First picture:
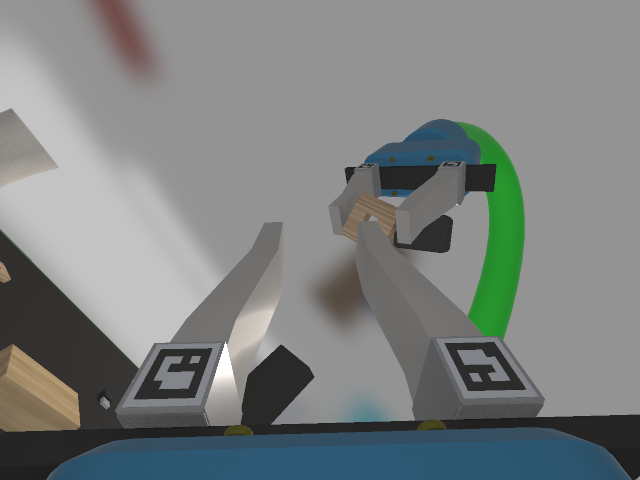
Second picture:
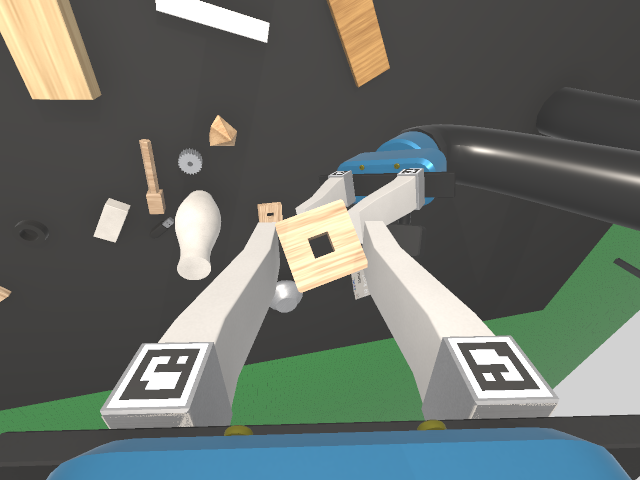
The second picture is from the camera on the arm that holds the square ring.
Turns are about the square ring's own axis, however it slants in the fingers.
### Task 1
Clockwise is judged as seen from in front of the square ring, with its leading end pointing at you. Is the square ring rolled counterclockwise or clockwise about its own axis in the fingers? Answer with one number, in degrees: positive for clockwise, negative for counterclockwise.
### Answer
20
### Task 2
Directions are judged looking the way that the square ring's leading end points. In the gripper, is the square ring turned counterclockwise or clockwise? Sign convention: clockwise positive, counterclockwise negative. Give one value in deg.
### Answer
-20
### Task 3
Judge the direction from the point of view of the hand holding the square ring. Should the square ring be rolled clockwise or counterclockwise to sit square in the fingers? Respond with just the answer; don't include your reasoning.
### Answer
Clockwise
